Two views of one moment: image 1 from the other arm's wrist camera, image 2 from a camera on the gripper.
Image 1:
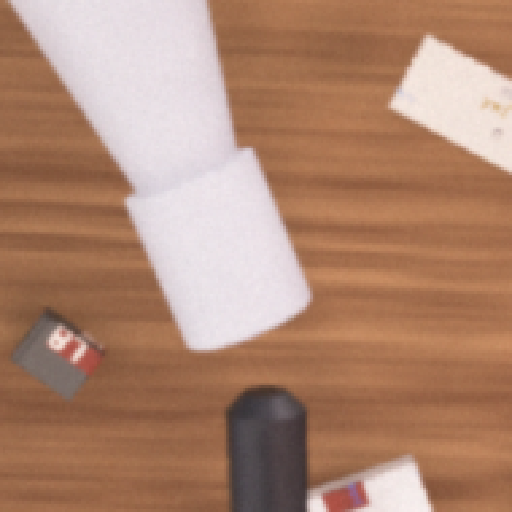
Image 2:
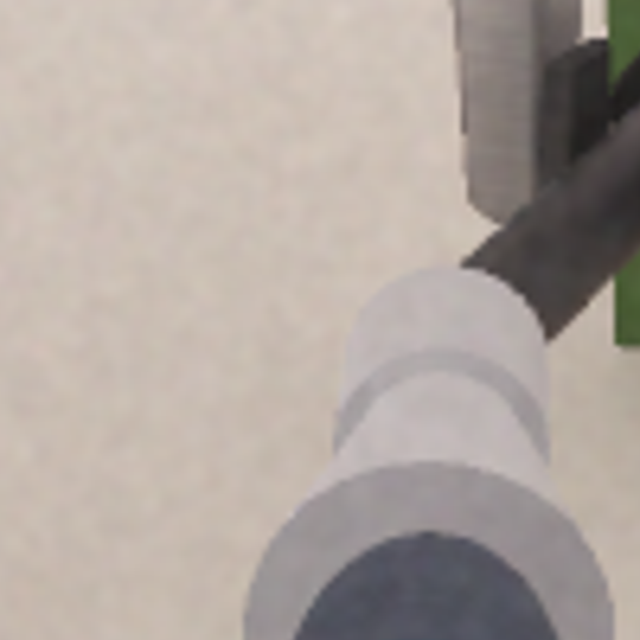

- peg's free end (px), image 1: [265, 391]
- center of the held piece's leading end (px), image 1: [249, 322]
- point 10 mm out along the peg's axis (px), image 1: [262, 300]
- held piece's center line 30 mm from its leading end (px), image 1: [136, 50]
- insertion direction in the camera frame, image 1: [0.02, 0.96, 0.29]
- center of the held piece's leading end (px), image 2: [447, 360]
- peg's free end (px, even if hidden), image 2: [469, 336]
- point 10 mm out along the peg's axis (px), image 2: [417, 385]
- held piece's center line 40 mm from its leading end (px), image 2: [431, 599]
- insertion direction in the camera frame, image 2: [0.34, -0.34, 0.88]
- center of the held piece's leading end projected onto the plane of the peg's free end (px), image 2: [487, 321]
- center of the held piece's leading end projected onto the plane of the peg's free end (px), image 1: [252, 394]
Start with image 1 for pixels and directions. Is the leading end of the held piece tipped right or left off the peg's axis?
right
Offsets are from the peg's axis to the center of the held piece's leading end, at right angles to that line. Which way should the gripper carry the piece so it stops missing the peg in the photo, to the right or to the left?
It should carry it to the right.
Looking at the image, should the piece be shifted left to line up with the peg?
No
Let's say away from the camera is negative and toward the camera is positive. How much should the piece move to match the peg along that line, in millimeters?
-1.2 mm
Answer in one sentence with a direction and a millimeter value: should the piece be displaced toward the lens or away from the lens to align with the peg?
It should be displaced 1.2 mm away from the lens.
